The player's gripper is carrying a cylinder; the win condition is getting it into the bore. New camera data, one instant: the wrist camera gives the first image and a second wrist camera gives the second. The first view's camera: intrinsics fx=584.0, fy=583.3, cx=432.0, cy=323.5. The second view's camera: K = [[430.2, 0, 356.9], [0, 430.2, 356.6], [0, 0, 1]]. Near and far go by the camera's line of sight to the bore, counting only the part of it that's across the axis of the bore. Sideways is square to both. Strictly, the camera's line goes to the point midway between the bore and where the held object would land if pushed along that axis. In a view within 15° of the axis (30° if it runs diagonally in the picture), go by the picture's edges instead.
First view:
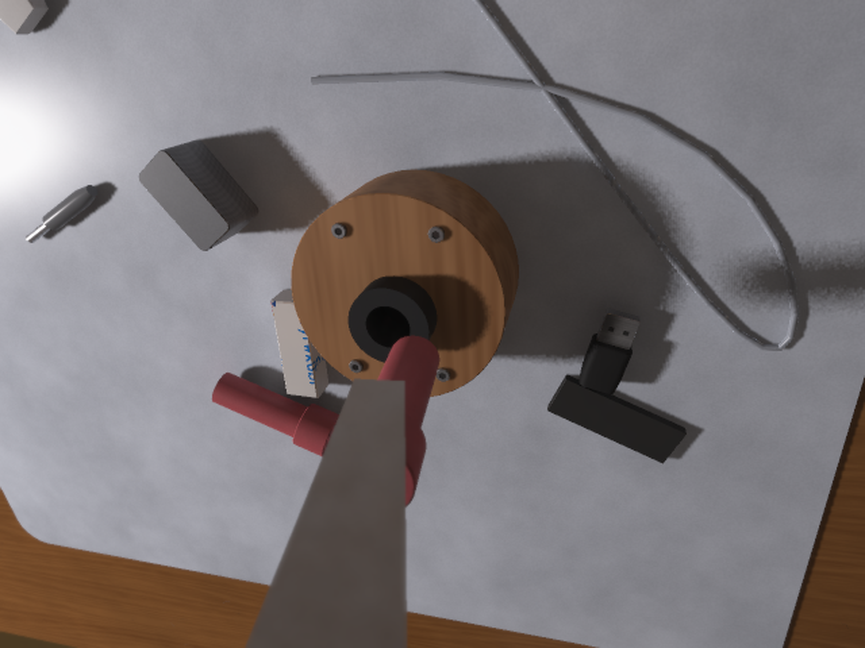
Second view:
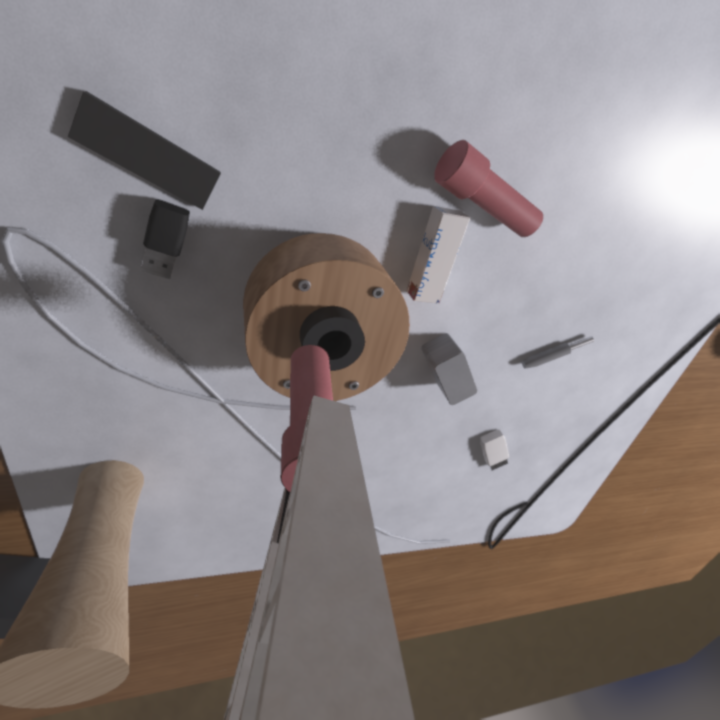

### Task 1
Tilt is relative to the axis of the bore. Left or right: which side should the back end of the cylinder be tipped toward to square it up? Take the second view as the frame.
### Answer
Right
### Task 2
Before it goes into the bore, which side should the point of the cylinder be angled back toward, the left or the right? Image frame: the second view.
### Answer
It should be angled back toward the left.
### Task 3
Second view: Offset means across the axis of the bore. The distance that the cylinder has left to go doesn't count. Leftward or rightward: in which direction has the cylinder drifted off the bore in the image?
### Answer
Leftward
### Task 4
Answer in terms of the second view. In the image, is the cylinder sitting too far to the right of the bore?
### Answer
No
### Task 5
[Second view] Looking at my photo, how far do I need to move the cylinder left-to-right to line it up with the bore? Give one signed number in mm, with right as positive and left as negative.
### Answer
+12 mm
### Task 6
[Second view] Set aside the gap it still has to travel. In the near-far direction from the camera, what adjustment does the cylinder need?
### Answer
Move it farther from the camera.
